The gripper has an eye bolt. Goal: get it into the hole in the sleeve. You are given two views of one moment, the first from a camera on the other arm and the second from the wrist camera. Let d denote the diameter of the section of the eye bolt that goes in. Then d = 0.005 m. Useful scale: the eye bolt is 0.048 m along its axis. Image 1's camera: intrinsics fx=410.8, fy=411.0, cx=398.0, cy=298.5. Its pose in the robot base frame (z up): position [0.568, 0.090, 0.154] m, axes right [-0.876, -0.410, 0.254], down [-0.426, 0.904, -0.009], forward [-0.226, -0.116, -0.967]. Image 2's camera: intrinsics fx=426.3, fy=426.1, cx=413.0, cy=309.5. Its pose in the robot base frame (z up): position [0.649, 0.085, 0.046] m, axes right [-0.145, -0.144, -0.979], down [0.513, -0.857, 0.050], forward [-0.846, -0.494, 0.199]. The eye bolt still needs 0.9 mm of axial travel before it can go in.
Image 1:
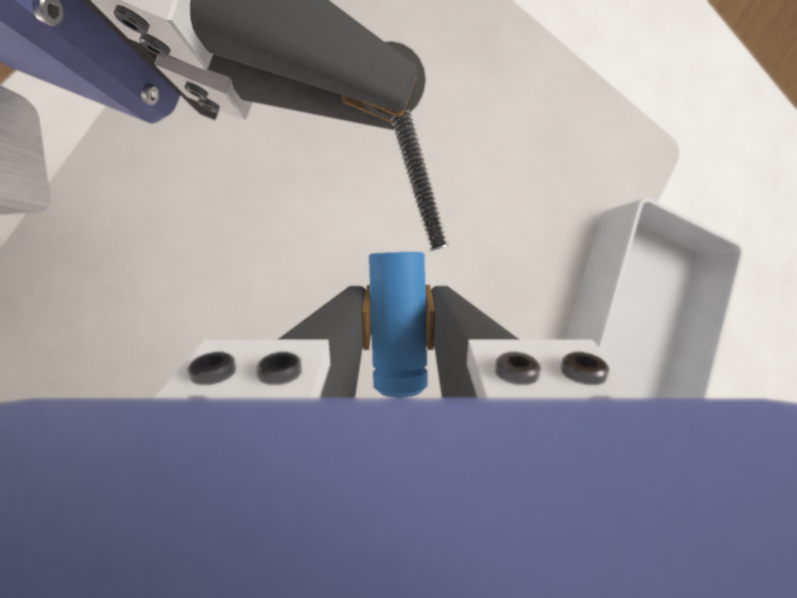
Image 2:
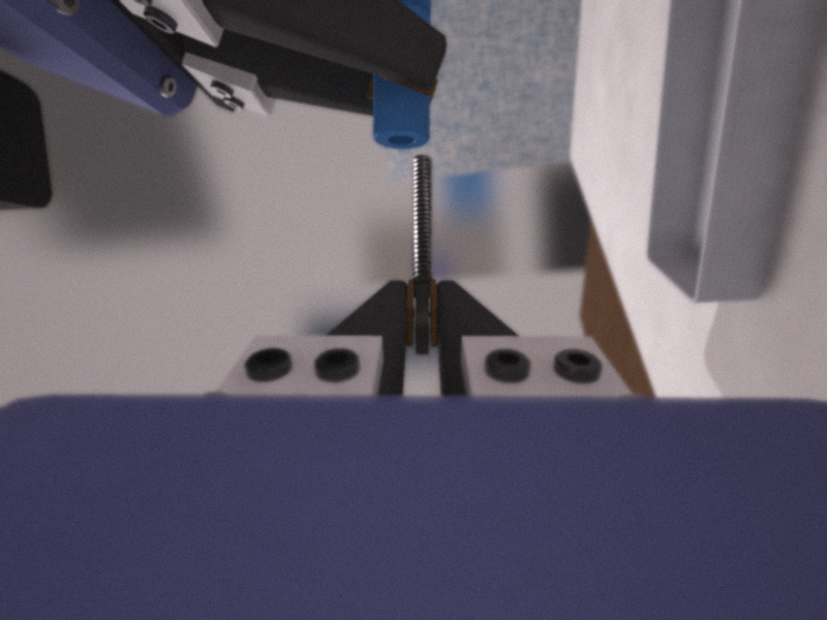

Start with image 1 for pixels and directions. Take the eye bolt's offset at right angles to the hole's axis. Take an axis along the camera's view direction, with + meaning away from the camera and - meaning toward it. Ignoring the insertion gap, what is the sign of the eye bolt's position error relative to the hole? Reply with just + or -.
+

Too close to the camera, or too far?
Too far.

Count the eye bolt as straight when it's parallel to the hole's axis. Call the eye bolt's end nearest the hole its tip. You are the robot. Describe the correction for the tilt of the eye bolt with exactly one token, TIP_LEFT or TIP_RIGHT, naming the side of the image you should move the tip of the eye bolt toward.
TIP_LEFT

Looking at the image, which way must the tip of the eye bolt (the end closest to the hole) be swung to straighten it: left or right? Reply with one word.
left

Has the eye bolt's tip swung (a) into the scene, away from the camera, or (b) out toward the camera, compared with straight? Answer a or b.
a

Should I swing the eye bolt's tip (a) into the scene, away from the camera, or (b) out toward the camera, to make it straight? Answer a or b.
b
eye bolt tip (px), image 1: [439, 248]
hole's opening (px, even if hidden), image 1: [396, 253]
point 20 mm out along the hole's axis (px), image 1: [393, 160]
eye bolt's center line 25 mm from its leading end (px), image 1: [409, 143]
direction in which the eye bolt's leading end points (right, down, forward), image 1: [0.29, 0.95, 0.08]
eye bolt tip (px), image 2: [422, 159]
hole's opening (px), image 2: [401, 140]
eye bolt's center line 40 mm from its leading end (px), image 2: [422, 321]
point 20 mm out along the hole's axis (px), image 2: [400, 232]
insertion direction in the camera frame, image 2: [0.01, -1.00, -0.05]
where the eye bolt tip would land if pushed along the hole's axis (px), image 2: [422, 155]
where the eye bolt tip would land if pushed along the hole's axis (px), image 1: [439, 252]
